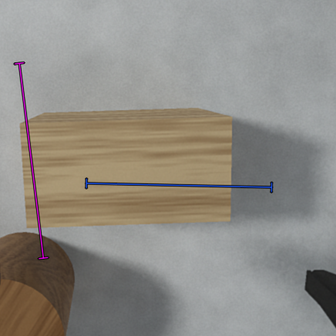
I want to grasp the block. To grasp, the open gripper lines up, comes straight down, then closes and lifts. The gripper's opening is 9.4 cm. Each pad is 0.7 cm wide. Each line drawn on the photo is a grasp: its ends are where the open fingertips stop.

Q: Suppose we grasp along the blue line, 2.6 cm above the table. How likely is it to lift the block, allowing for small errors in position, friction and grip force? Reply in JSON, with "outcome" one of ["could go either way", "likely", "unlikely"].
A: {"outcome": "unlikely"}
